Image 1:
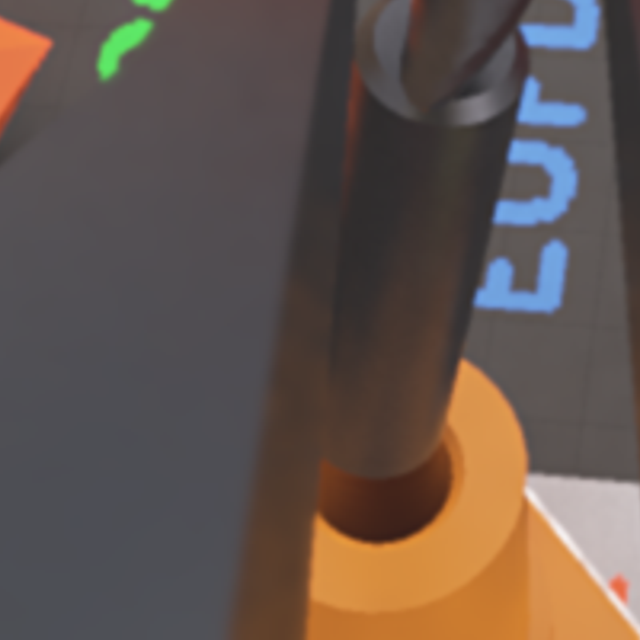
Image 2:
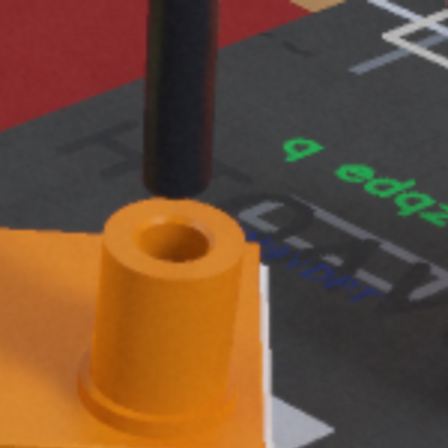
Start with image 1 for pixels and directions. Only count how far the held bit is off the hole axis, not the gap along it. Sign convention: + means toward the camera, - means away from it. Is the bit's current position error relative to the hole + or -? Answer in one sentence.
The error is +.

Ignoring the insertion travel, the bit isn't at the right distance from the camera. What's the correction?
Move it farther from the camera.

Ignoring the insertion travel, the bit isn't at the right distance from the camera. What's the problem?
It's too close to the camera.

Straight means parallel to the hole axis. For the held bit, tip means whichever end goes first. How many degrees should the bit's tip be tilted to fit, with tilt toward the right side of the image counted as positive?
8.8°
